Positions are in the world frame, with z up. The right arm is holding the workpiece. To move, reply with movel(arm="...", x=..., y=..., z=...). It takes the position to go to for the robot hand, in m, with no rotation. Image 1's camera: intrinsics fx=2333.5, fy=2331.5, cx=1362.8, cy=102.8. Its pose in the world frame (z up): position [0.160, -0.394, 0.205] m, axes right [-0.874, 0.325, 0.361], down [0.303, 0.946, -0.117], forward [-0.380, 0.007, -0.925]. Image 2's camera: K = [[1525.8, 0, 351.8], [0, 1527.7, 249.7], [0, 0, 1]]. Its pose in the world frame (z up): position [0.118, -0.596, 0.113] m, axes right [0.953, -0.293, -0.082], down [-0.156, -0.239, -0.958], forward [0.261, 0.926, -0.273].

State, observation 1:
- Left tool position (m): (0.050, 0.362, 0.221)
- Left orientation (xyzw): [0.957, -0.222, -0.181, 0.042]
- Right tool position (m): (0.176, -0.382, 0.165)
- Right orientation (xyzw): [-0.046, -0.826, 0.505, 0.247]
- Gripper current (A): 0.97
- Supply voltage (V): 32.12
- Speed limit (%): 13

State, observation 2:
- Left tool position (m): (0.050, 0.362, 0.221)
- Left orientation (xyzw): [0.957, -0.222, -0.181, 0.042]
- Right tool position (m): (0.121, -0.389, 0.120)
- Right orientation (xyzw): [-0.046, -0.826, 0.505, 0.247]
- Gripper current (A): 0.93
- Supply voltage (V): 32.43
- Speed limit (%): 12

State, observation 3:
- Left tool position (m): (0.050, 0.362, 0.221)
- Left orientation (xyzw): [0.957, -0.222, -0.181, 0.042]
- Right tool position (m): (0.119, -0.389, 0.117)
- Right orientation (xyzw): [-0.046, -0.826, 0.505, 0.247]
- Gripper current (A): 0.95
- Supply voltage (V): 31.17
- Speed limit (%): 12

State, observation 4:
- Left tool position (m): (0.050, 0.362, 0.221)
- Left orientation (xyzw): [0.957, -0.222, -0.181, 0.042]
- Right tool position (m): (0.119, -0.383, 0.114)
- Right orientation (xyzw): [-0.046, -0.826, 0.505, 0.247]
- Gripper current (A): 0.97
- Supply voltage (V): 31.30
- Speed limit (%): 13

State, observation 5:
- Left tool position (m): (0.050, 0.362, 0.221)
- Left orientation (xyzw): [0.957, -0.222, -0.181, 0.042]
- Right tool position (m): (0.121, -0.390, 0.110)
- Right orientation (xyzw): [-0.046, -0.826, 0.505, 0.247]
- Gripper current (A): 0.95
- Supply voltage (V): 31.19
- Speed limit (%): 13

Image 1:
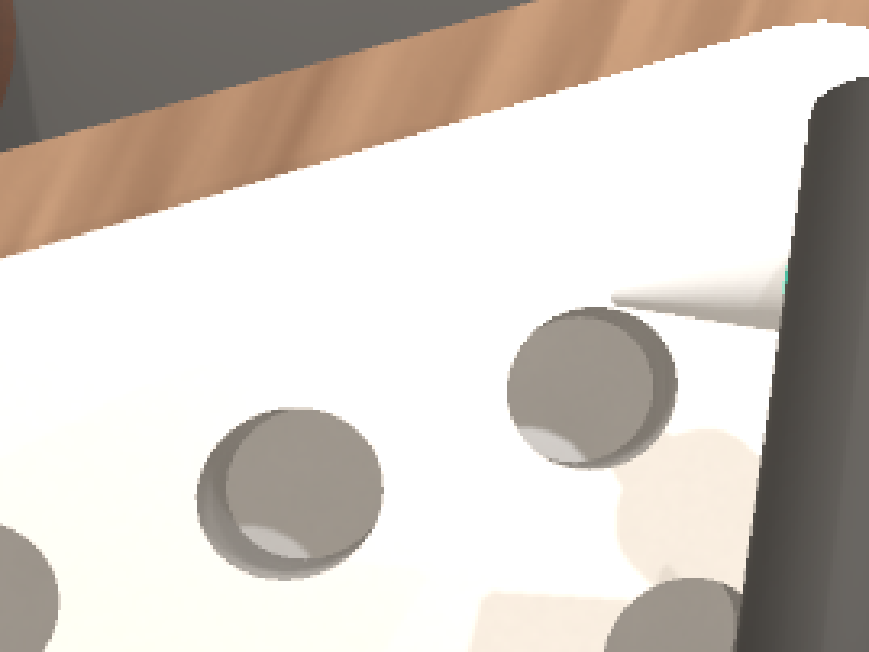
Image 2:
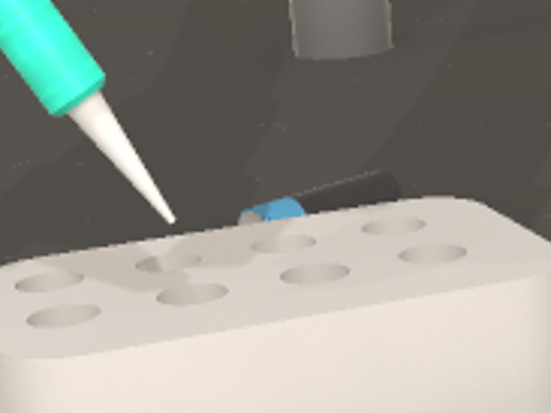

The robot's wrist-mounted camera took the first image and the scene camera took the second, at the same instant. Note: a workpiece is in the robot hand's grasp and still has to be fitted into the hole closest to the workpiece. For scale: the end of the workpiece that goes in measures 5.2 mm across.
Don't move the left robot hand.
movel(arm="left", x=0.050, y=0.362, z=0.221)
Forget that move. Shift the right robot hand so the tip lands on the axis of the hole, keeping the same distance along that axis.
movel(arm="right", x=0.123, y=-0.385, z=0.110)
